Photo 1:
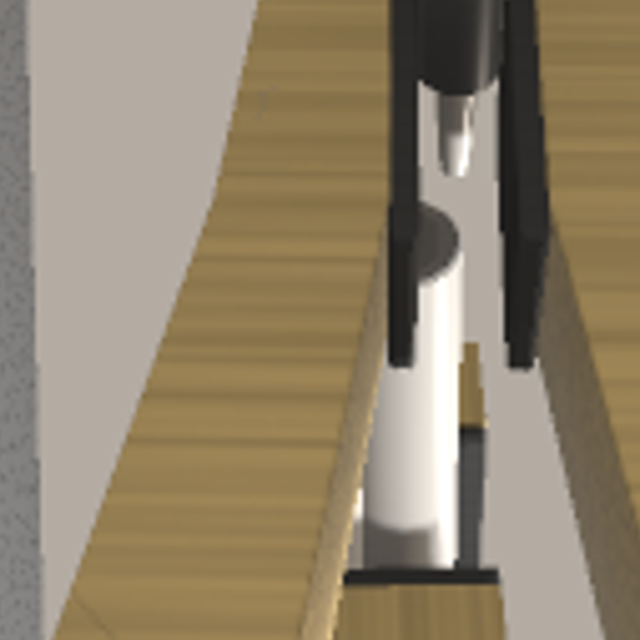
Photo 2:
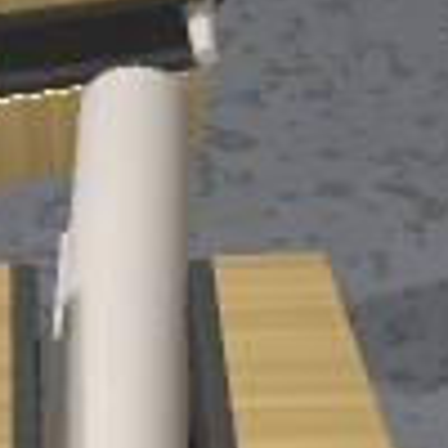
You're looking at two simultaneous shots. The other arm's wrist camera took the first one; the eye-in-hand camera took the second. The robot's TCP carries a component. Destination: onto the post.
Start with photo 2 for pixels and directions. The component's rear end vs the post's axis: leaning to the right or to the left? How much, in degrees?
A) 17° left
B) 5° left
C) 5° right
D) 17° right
B

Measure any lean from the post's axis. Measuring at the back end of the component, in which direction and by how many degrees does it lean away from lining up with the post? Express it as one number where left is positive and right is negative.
+5°

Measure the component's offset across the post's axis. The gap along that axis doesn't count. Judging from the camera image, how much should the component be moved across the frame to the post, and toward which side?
6.6 mm toward the right

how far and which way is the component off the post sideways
6.6 mm left

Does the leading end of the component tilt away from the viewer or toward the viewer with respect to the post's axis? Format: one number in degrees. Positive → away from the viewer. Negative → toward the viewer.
1

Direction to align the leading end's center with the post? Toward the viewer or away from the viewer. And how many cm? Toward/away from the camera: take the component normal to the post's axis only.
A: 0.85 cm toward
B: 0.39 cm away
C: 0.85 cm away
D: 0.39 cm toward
D

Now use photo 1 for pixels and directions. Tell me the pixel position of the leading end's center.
[392, 239]

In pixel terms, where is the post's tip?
[453, 167]

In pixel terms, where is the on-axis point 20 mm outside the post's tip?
[447, 346]

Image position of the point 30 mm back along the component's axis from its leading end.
[393, 522]

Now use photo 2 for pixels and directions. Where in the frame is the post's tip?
[206, 57]

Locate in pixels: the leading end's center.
[136, 107]

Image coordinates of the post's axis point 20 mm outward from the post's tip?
[230, 219]

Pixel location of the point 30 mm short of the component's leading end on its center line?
[123, 367]

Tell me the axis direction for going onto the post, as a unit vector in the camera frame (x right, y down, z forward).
[-0.02, -0.73, 0.69]

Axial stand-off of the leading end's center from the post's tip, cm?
0.10 cm

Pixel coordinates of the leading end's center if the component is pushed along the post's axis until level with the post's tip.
[135, 100]

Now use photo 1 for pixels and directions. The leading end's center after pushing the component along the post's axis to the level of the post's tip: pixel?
[392, 230]
